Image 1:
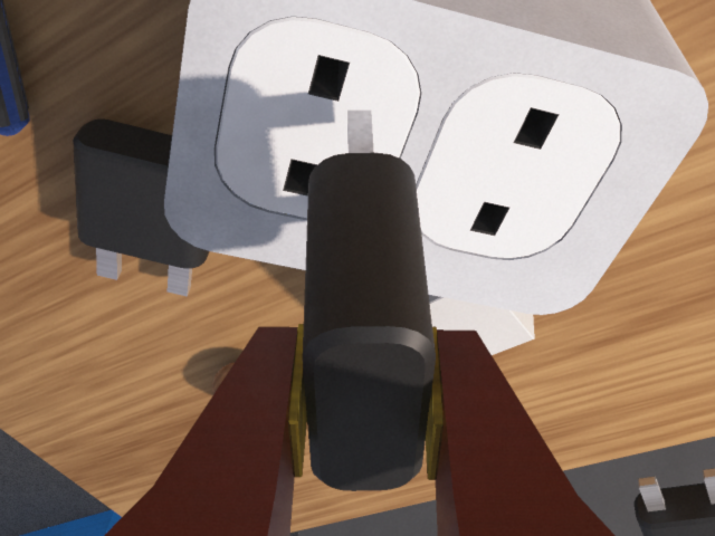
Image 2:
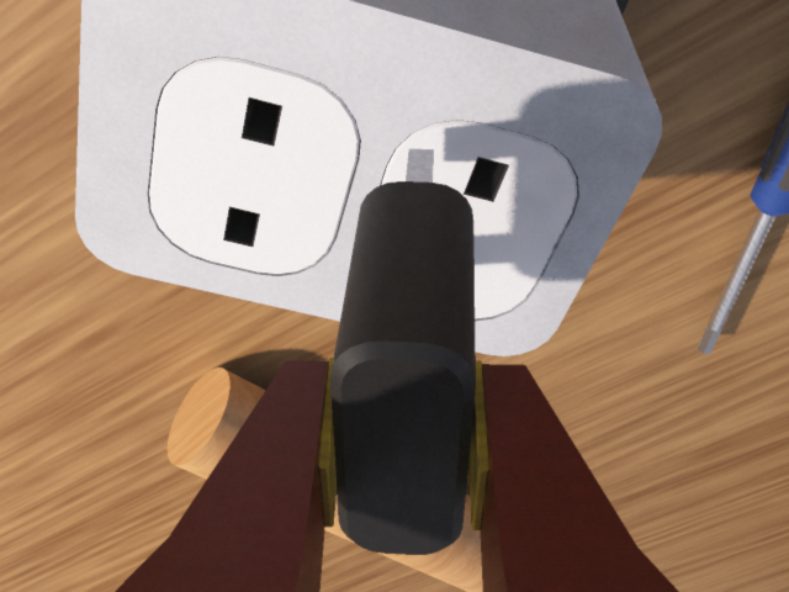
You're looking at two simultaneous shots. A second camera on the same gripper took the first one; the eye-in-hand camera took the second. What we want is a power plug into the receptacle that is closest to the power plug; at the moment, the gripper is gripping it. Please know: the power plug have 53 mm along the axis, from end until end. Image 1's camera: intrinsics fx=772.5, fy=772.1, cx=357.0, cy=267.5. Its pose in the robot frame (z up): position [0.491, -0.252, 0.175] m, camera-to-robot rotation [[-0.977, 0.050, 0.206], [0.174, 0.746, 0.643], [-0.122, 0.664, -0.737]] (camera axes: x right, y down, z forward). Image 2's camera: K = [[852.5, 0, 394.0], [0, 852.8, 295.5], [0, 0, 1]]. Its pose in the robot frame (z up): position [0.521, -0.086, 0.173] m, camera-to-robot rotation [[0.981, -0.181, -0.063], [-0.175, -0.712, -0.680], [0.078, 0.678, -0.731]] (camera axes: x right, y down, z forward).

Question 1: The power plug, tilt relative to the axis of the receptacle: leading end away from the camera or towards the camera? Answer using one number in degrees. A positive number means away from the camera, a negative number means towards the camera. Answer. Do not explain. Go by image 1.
-2.1

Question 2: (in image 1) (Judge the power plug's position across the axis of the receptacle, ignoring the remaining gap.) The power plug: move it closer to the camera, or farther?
Closer

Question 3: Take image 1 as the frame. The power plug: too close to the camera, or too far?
Too far

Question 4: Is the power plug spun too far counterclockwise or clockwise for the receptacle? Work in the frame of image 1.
Counterclockwise

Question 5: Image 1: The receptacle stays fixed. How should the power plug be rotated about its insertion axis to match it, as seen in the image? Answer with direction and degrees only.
clockwise 15.1 degrees

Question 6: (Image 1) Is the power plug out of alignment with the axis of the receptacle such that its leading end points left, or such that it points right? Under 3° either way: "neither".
neither

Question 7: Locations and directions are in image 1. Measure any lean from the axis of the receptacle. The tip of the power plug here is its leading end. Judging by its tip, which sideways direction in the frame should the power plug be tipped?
Right
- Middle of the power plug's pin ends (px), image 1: [359, 174]
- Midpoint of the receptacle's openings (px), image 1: [314, 130]
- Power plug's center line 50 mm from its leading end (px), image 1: [367, 409]
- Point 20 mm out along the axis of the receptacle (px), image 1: [308, 200]
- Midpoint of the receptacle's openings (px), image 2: [465, 230]
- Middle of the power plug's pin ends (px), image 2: [419, 222]
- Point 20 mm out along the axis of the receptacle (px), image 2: [468, 305]
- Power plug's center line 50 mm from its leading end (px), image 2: [402, 451]
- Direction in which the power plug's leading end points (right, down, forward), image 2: [0.07, -0.63, 0.78]
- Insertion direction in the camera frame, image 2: [0.04, -0.66, 0.75]
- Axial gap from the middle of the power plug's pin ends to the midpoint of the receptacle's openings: 6 mm
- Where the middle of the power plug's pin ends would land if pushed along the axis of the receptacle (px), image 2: [419, 203]
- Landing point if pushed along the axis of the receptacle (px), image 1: [359, 156]

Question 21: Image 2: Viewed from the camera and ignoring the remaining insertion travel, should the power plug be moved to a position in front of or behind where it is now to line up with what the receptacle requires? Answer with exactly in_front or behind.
behind

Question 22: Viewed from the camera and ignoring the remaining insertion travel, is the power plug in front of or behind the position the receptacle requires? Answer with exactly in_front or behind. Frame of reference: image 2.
in_front
